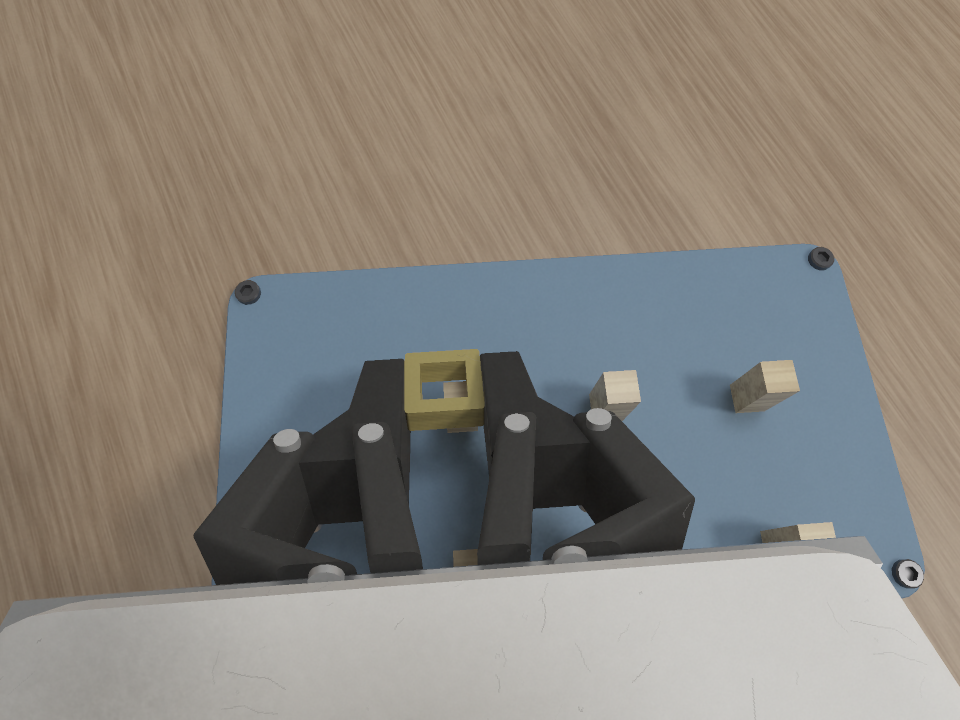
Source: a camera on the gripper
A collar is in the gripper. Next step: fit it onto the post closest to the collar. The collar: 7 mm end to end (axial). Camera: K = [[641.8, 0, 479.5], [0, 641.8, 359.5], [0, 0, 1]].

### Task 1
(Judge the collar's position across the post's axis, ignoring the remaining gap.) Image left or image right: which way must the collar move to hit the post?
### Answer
Image right
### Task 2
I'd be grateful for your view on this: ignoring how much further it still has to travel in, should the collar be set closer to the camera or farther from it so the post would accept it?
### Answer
farther
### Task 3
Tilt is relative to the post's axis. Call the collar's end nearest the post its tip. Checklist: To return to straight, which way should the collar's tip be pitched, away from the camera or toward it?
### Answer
The tip should be pitched 22° away from the camera.
